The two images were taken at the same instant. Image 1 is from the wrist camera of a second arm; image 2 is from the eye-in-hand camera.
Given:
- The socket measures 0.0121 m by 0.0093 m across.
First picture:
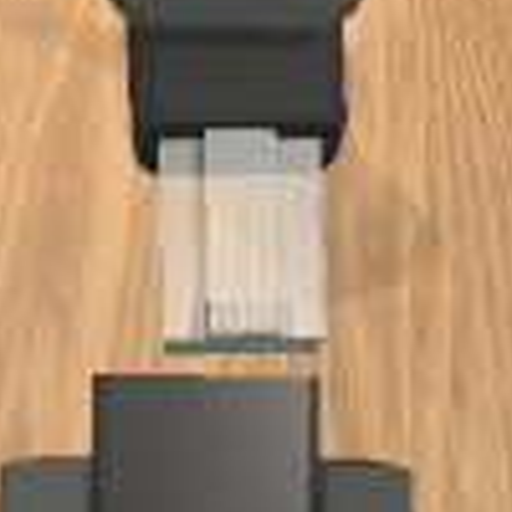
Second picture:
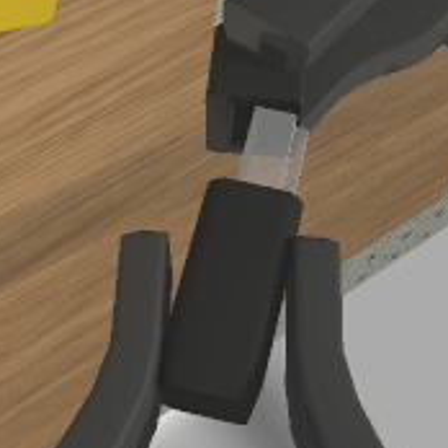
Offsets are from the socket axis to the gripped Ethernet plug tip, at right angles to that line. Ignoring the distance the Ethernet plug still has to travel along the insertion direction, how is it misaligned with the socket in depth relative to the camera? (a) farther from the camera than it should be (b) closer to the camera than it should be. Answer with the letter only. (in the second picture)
b
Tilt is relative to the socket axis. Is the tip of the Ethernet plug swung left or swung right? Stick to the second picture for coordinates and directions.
It's swung right.
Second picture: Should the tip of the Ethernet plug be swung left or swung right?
It should be swung left.
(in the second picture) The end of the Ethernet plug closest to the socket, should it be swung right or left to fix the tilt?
It should be swung left.
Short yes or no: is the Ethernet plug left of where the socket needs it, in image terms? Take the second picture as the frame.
No
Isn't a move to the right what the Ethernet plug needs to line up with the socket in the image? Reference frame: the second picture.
No
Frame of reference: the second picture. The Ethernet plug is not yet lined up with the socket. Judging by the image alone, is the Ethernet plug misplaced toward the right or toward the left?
Toward the right
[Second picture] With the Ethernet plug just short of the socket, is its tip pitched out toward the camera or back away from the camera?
Out toward the camera
